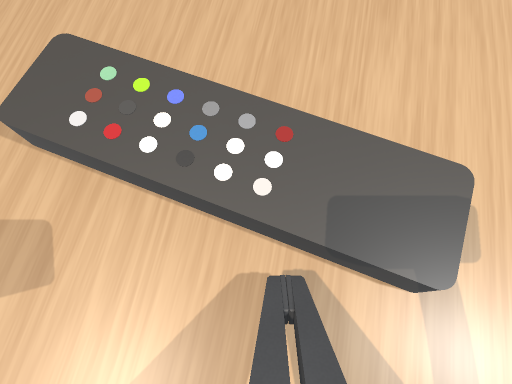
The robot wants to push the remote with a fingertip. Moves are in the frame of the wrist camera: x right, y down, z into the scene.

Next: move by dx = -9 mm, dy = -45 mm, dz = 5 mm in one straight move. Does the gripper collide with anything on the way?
Yes.

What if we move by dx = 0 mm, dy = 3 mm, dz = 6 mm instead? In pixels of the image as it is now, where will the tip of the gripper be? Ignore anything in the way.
(283, 286)

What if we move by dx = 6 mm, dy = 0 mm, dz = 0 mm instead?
(301, 282)
